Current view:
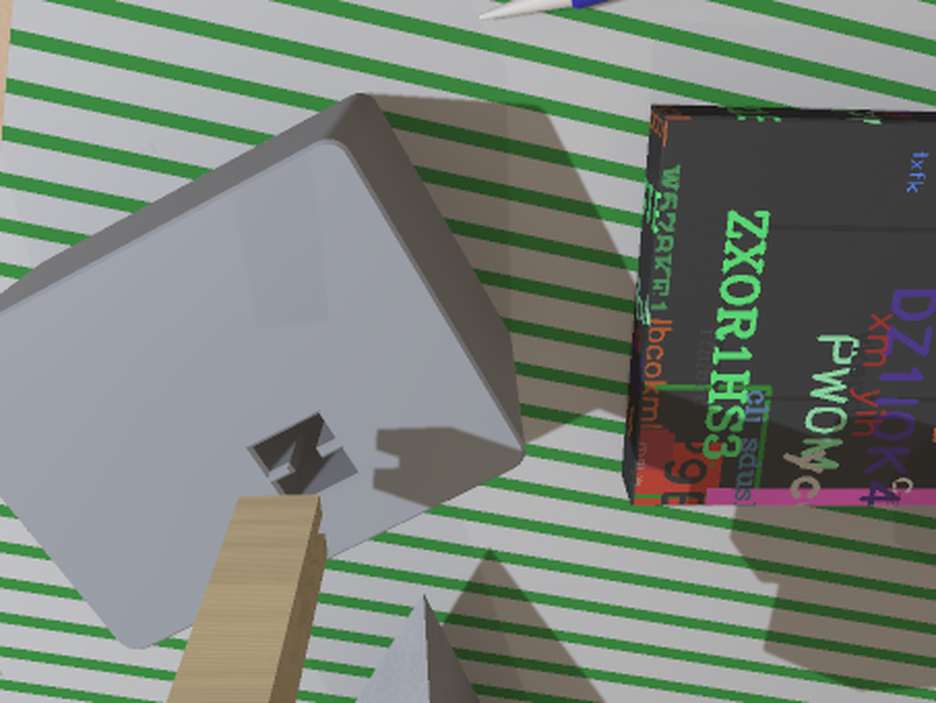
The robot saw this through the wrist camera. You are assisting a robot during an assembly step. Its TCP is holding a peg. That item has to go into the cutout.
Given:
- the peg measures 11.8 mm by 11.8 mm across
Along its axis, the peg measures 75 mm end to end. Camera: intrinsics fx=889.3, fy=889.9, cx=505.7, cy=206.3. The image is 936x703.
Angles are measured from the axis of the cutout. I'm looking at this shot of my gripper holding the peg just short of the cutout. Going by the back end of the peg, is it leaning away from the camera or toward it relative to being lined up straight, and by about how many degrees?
Away from the camera, 10°

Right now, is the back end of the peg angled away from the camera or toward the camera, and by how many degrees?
Away from the camera, 10 degrees

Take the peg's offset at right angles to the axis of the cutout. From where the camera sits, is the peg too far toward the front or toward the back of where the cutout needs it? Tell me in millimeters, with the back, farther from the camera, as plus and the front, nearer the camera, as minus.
-3.5 mm

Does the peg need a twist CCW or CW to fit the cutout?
It needs a 26° twist CCW.

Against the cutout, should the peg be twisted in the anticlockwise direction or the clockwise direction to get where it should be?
anticlockwise
